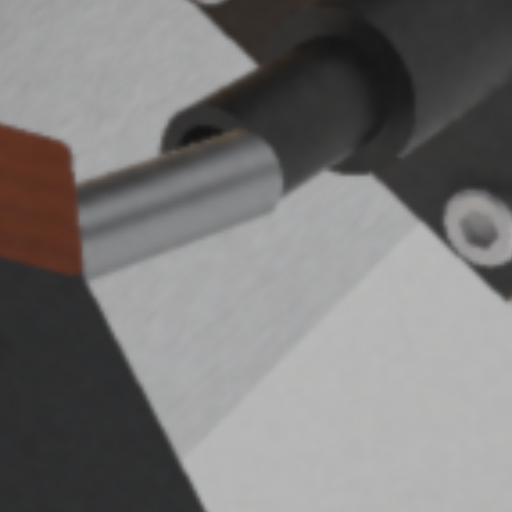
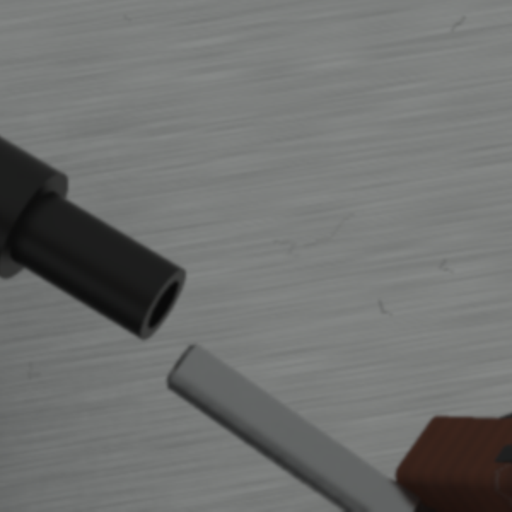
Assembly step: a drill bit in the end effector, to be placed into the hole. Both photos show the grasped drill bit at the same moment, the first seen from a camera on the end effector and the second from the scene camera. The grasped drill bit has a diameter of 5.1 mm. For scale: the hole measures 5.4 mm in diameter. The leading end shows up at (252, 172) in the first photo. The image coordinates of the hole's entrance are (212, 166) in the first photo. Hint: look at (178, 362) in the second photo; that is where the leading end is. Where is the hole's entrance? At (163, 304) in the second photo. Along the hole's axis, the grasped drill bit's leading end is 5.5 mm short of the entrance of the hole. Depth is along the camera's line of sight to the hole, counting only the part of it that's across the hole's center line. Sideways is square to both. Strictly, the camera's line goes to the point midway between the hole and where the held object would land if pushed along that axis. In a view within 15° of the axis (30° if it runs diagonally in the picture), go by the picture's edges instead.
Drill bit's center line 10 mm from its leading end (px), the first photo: (134, 214)
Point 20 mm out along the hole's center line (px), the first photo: (11, 288)
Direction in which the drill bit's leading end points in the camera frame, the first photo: [0.73, -0.11, 0.67]
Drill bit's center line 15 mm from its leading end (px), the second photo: (313, 457)
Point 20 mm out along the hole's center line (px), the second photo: (343, 413)
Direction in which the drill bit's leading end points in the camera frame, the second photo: [-0.80, -0.56, 0.22]
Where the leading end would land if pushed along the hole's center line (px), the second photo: (129, 332)
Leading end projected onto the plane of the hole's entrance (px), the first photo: (302, 141)
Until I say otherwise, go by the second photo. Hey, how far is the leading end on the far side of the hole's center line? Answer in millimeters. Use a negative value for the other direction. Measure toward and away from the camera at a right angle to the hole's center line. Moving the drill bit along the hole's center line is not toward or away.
-6
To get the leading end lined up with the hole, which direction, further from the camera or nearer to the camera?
Further
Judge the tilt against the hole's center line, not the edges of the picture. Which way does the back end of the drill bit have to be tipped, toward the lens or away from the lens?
Toward the lens
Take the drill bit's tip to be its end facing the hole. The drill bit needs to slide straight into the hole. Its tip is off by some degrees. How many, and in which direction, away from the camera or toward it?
8 degrees, toward the camera.
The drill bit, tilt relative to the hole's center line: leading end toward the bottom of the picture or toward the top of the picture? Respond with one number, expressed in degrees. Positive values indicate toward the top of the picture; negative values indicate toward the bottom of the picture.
4
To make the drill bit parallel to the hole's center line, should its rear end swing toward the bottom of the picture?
No
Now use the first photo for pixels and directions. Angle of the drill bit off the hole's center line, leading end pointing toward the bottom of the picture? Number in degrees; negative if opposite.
8
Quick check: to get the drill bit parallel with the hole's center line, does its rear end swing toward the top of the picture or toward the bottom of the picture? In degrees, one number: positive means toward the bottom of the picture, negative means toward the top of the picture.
8
